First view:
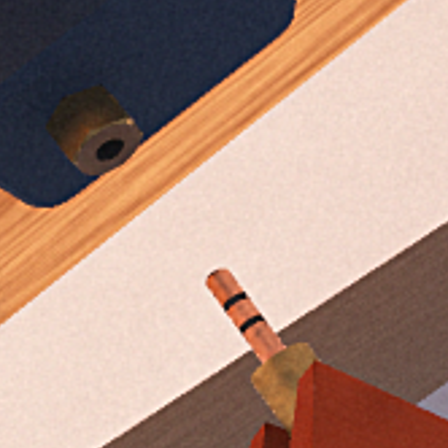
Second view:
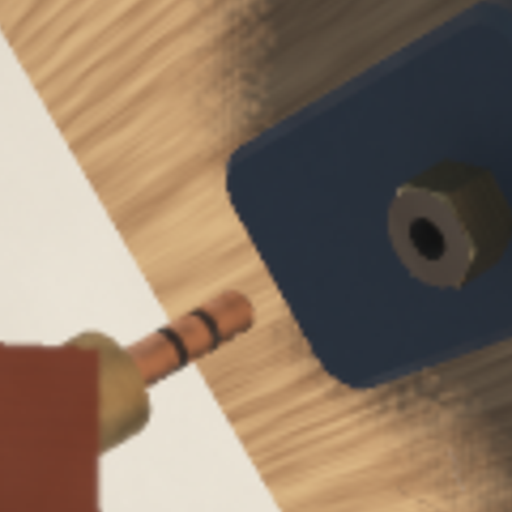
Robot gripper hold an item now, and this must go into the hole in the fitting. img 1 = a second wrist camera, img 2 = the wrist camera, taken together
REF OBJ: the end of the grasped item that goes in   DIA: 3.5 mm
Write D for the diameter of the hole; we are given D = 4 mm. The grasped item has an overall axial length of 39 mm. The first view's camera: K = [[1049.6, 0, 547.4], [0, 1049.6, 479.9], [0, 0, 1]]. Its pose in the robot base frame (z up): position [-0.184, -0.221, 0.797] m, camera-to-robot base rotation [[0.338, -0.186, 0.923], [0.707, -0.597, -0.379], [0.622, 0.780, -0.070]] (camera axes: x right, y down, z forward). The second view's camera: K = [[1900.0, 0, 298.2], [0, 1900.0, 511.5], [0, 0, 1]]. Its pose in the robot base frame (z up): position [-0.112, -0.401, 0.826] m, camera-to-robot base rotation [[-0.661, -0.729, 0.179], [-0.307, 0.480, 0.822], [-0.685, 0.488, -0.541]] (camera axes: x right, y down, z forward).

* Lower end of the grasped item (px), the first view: x=215, y=274

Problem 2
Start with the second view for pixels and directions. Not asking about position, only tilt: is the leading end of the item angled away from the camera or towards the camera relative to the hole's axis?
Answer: Away
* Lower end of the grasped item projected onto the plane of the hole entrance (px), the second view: x=406, y=207
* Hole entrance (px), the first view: x=109, y=149
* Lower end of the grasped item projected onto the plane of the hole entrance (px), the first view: x=123, y=156
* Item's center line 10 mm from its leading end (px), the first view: x=261, y=337
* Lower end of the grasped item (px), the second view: x=242, y=307
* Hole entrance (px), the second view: x=427, y=238
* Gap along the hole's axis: 20 mm
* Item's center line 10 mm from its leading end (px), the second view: x=149, y=360
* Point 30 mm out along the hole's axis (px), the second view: x=168, y=403

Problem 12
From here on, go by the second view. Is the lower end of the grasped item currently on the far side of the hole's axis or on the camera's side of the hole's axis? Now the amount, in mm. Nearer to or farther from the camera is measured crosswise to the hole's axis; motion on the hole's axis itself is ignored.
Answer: 0 mm
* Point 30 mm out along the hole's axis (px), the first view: x=254, y=335

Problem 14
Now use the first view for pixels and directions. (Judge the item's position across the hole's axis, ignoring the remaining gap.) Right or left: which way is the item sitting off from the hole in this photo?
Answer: right

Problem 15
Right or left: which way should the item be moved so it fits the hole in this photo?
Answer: left

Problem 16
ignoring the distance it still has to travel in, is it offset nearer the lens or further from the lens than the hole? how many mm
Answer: further from the lens, 3 mm

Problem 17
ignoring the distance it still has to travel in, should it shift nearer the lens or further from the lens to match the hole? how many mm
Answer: nearer the lens, 3 mm
